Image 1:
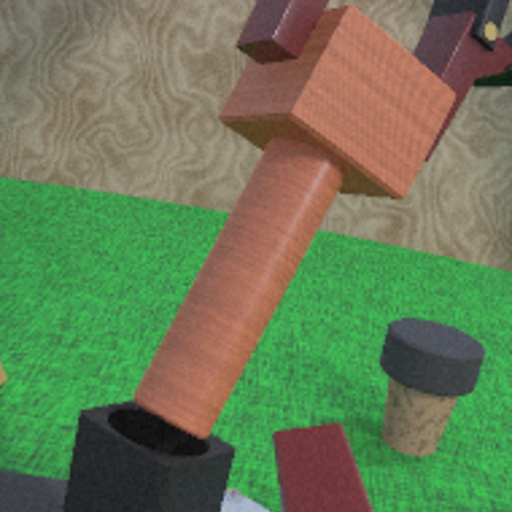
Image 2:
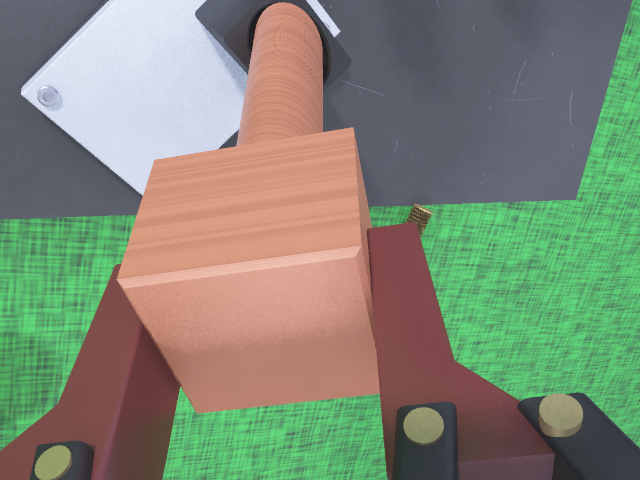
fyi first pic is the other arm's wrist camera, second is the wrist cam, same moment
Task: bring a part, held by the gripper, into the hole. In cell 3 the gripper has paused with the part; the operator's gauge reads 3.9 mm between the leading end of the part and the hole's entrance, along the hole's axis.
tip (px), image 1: (167, 419)
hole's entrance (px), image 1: (157, 429)
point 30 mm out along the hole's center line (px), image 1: (182, 307)
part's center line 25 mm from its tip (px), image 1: (219, 322)
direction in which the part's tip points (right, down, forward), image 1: [-0.47, 0.88, 0.11]
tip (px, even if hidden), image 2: (289, 46)
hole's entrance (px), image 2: (290, 51)
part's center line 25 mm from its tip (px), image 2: (285, 95)
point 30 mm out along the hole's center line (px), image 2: (328, 76)
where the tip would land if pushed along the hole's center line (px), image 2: (284, 43)
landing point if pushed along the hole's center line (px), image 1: (164, 434)
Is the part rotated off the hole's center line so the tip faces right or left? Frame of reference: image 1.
left
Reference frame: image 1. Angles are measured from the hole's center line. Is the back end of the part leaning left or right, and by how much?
Right, 16.2°
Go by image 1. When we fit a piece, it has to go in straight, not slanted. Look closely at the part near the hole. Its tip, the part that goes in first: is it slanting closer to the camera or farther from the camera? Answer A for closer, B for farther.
A
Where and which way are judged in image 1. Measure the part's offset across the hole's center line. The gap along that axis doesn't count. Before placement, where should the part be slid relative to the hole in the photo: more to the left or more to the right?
It should be slid more to the left.
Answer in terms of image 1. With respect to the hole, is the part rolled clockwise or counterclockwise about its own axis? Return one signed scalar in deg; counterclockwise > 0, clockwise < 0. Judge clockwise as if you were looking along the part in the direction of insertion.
-25.5
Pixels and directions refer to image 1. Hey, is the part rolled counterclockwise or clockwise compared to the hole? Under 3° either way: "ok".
clockwise
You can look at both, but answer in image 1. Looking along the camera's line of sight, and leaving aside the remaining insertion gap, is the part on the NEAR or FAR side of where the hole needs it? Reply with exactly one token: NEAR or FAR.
NEAR
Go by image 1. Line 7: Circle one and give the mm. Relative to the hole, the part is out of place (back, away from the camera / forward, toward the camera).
Forward, toward the camera, 2 mm
